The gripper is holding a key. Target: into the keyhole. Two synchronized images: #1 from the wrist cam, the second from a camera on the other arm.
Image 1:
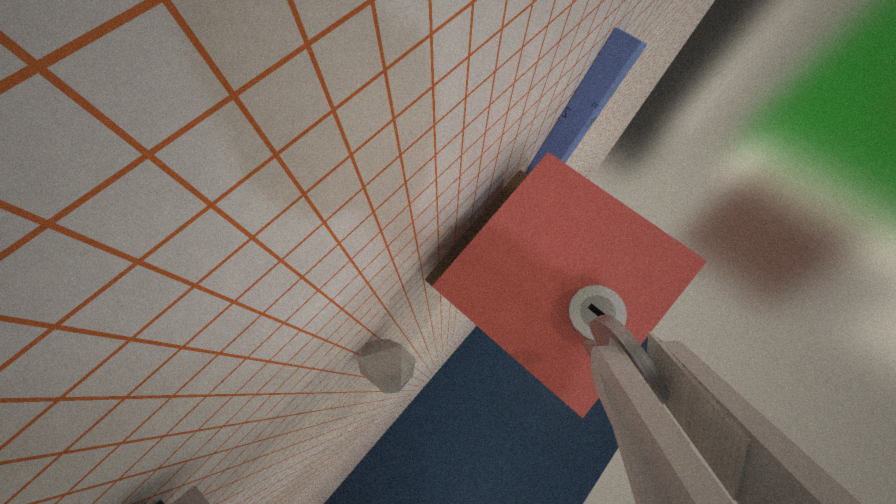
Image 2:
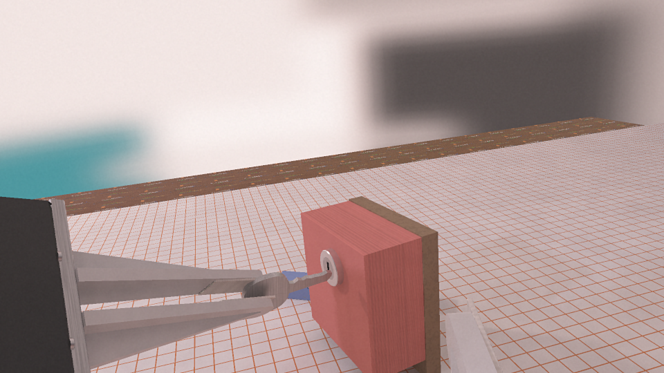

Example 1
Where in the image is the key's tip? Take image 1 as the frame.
[588, 350]

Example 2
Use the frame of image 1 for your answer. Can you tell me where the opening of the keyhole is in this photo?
[598, 312]

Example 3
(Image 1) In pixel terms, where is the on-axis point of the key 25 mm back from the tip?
[608, 354]

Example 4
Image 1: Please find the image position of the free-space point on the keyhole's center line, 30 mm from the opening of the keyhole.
[623, 308]

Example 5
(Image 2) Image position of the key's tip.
[330, 272]

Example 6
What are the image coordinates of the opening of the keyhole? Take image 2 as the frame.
[328, 268]

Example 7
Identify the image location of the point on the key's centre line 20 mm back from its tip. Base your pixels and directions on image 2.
[299, 282]

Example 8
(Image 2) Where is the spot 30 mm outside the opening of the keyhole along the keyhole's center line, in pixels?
[283, 282]

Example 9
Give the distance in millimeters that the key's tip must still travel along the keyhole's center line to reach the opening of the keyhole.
5.8 mm

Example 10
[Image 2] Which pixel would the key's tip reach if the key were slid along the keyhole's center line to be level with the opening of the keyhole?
[339, 270]

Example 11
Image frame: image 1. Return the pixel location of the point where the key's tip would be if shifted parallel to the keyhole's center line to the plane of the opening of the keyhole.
[585, 349]

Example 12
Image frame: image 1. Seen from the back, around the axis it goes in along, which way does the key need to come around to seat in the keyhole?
Counterclockwise

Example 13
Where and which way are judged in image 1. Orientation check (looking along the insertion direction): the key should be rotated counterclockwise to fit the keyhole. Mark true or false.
True

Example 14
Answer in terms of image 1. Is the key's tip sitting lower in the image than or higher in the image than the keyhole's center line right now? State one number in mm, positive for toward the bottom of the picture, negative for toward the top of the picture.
15.2

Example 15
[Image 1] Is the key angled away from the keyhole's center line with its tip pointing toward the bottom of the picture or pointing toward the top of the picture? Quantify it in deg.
0°

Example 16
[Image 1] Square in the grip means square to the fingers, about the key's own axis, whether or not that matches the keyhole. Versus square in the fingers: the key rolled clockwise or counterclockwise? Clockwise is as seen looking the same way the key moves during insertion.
Counterclockwise
